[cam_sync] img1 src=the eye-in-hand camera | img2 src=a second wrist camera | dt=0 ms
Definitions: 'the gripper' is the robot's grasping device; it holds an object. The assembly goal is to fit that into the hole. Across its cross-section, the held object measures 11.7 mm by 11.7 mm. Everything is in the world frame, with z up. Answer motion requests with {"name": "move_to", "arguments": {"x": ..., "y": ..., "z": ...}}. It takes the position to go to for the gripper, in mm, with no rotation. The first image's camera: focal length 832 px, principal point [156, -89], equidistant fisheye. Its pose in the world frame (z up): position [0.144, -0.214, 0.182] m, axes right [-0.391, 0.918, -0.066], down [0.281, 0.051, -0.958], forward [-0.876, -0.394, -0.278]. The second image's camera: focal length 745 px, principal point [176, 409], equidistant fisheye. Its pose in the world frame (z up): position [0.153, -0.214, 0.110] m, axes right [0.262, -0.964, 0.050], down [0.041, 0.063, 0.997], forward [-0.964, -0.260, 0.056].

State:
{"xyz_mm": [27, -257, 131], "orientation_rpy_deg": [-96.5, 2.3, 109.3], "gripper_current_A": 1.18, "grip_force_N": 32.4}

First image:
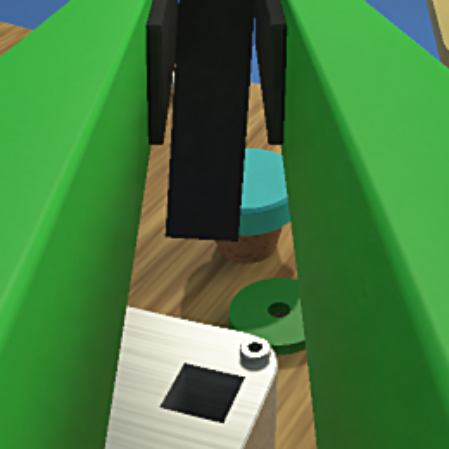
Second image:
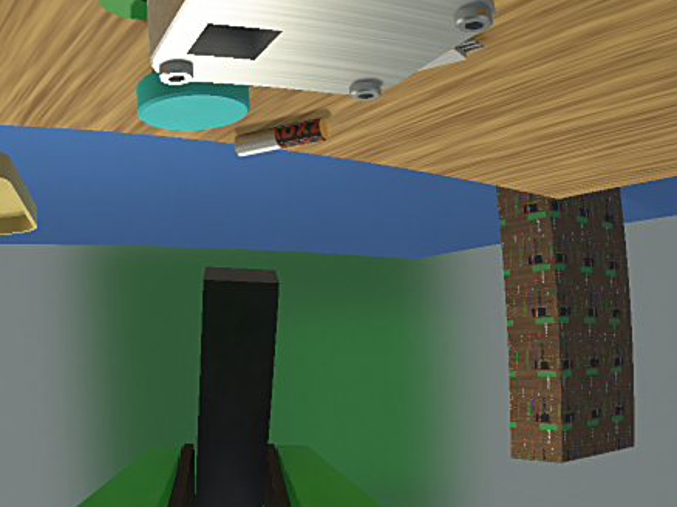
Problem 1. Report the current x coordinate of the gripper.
27 mm
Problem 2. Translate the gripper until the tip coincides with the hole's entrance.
{"name": "move_to", "arguments": {"x": 30, "y": -257, "z": 92}}
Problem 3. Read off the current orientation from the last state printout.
[-96.5, 2.3, 109.3]
